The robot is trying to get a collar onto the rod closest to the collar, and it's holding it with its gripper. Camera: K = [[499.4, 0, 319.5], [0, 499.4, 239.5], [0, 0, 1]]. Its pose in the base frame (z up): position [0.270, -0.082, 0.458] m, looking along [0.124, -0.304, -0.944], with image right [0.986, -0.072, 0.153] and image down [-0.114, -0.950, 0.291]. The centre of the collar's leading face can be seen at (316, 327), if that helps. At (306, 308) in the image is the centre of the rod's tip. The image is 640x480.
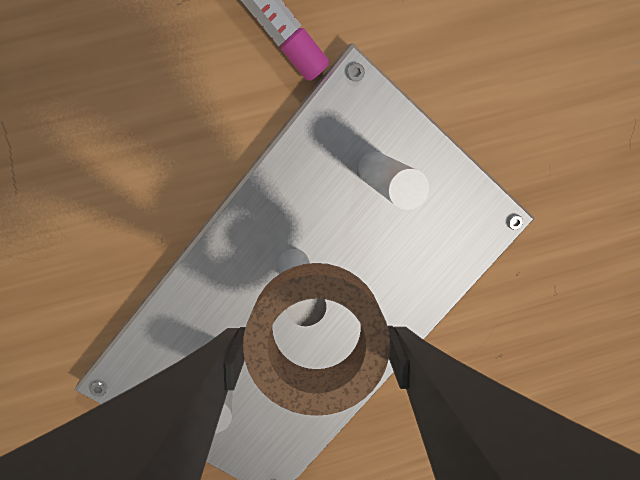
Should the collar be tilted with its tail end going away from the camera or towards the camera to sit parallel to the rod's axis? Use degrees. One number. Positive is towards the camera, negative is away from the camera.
-11
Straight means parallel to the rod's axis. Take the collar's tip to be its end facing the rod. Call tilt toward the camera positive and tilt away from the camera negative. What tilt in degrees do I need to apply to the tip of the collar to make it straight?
+11°
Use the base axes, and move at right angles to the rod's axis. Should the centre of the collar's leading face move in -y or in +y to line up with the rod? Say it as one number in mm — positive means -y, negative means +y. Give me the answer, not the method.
-3.7
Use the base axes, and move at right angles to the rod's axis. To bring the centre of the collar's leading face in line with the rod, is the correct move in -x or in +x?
-x
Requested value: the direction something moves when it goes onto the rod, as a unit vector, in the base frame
[0.00, 0.00, -1.00]
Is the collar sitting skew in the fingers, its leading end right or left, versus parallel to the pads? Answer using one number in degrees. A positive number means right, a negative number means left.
0
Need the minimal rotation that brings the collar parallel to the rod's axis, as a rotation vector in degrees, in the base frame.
[9, 7, 0]
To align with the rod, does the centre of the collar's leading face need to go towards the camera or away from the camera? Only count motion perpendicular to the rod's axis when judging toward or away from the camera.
Towards
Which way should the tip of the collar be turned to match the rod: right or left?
Left
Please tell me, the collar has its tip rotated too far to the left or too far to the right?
Too far to the right.
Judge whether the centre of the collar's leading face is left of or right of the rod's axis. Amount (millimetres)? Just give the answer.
0.9 mm right
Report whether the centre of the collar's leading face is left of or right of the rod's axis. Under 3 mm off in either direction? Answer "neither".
neither
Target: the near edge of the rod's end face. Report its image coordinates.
(301, 290)
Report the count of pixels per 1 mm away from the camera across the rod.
3.7
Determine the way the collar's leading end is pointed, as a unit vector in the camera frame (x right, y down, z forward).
[-0.01, -0.15, 0.99]
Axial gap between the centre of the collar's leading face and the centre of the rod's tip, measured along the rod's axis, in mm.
3.3 mm
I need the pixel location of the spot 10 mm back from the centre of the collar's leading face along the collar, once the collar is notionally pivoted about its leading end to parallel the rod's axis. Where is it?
(323, 347)
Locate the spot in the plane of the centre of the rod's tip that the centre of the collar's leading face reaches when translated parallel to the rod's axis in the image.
(314, 320)
